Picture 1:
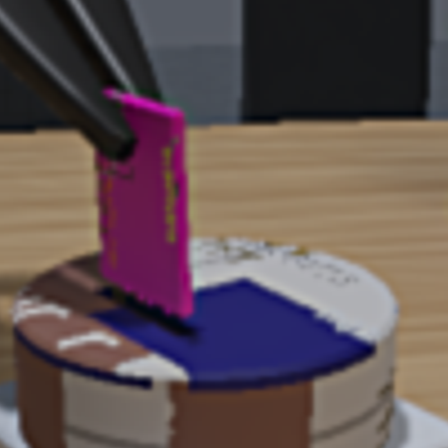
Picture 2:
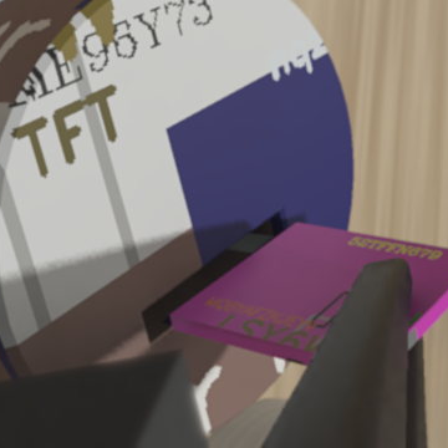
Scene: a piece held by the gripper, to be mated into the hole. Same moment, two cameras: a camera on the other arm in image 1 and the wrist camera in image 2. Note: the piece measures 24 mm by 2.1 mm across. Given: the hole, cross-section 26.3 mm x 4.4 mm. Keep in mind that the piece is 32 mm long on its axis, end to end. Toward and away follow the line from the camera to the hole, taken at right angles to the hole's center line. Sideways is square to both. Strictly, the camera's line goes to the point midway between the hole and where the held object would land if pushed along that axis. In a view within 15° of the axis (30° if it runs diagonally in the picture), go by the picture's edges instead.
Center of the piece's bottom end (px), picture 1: [146, 295]
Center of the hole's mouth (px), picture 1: [144, 308]
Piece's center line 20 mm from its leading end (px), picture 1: [139, 174]
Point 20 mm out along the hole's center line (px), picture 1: [142, 188]
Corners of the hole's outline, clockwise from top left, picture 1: [90, 287], [112, 282], [202, 330], [178, 336]
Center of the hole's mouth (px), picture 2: [222, 272]
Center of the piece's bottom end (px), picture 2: [238, 271]
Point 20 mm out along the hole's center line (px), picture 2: [337, 290]
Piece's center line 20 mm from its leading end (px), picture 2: [354, 296]
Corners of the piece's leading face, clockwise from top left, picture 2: [168, 314], [295, 222], [298, 235], [172, 329]
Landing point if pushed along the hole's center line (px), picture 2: [225, 269]
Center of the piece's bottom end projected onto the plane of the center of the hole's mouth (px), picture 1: [146, 309]
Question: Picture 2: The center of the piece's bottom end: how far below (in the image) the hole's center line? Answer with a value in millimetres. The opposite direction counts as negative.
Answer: -0.4
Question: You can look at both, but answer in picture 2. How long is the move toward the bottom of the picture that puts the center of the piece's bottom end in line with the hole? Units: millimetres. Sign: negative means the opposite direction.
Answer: 0.4
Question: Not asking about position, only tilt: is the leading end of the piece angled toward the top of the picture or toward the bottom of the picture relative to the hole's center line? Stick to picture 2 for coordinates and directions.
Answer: Up
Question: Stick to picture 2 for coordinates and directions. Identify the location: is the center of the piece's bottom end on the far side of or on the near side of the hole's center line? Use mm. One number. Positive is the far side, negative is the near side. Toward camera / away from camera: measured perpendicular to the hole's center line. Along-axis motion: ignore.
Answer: 0.5
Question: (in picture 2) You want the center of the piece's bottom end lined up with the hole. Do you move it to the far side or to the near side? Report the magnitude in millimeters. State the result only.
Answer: Near side, 0.5 mm
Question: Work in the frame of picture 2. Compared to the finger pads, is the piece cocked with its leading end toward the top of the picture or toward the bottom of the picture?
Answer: Up
